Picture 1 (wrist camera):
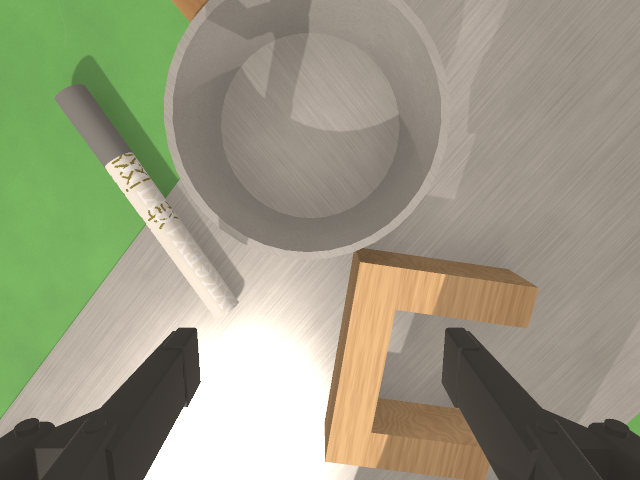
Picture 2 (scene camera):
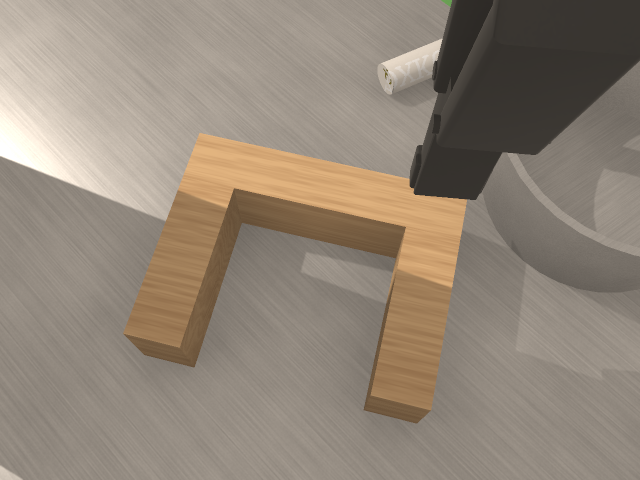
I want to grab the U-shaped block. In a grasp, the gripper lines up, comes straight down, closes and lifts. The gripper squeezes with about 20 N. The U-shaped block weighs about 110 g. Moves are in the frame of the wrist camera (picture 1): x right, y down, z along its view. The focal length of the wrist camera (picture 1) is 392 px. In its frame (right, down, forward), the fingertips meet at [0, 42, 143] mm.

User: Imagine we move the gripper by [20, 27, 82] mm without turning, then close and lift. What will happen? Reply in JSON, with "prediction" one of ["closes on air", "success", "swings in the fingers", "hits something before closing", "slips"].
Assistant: {"prediction": "success"}

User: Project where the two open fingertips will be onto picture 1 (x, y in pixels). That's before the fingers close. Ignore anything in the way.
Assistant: [278, 360] and [433, 360]
